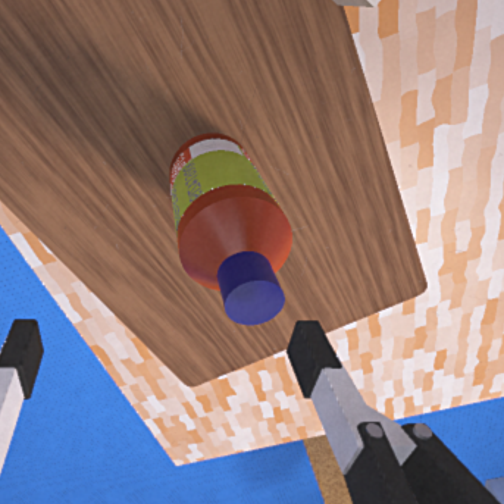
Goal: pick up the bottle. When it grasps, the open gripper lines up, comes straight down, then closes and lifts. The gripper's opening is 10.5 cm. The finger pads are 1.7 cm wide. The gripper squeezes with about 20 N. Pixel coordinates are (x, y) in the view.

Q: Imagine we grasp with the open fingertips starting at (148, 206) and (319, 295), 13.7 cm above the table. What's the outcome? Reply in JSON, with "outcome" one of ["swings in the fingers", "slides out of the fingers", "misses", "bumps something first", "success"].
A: {"outcome": "success"}
